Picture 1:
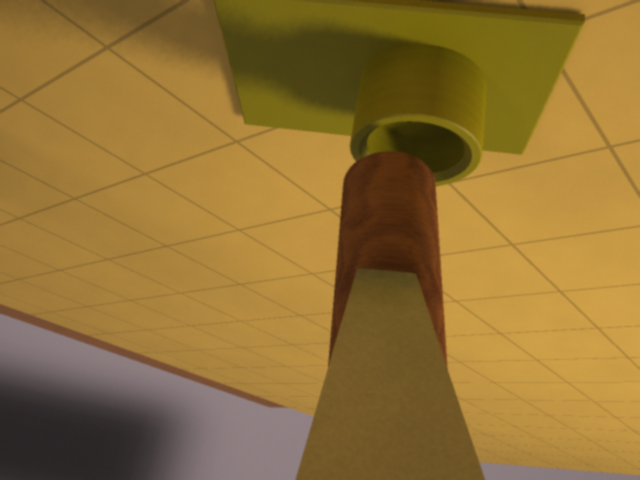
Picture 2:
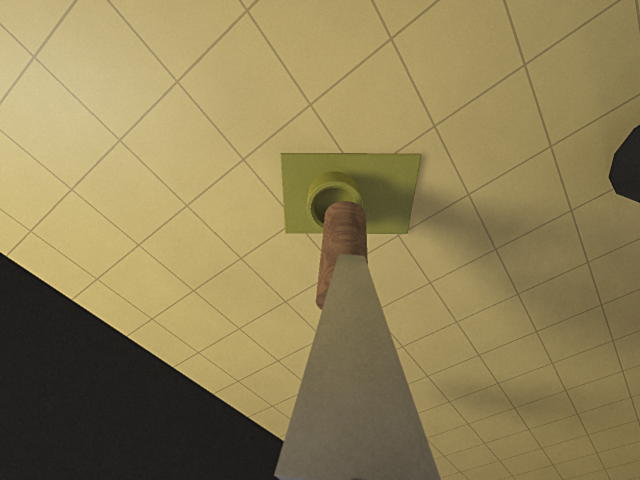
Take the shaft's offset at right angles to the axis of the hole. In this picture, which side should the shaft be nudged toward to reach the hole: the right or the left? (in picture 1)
It should be nudged toward the right.
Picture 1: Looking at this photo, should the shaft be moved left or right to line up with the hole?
It should be moved right.
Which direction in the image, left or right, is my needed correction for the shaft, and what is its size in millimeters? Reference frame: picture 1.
Right, 6 mm
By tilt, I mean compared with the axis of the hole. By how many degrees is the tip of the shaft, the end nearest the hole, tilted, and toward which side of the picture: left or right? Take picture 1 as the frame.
5° to the left
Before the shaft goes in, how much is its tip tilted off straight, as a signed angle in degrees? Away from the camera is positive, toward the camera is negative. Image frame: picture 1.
+18°
